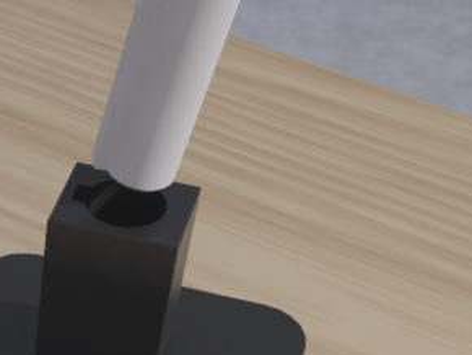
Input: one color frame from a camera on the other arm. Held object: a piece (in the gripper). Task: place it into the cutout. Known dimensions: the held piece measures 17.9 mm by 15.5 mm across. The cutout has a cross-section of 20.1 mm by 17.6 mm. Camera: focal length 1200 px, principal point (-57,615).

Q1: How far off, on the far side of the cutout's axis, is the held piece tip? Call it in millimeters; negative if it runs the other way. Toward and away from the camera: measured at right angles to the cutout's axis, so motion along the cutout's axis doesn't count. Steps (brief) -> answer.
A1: Bottom at (137,170), cutout at (125,202)
Gap along the axis ≈ 5.5 mm
Pushed straight in, it lands at (134,193)
Its miss has a component of 9.9 px away from the camera
Scale that way ≈ 2.73 px/mm
Offset = 9.9 / 2.73 = 3.6 mm
Answer: +3.6
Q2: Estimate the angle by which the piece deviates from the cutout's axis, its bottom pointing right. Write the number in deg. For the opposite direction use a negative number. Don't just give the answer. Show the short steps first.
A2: Bottom at (137,170)
30 mm back along its center line: (183,36)
If it were straight, that would be at (159,29)
The difference has a component of 24.2 px right
At about 5.27 px/mm, that's 24.2 / 5.27 = 4.6 mm
Its top leans asin(4.6 / 30) = 9° that way, so its bottom points left
Answer: -9
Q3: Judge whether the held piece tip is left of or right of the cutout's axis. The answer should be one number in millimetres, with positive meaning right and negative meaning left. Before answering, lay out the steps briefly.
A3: Bottom at (137,170), cutout at (125,202)
Gap along the axis ≈ 5.5 mm
Pushed straight in, it lands at (134,193)
Its miss has a component of 7.2 px right
Scale that way ≈ 4.69 px/mm
Offset = 7.2 / 4.69 = 1.5 mm
Answer: +1.5
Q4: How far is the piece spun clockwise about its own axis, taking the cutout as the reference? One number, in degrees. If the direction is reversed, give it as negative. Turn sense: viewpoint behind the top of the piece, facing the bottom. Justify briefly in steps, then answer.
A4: Across its bottom, its midline runs from (101,166) to (174,174)
Matched to the cutout, that would run from (102,158) to (173,183)
So it's rolled about 23° counterclockwise
Answer: -23
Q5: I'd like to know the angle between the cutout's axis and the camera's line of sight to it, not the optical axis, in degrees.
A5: 56
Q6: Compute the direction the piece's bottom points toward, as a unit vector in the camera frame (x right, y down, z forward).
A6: [-0.16, 0.55, 0.82]
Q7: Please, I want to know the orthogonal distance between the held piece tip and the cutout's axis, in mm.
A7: 3.9
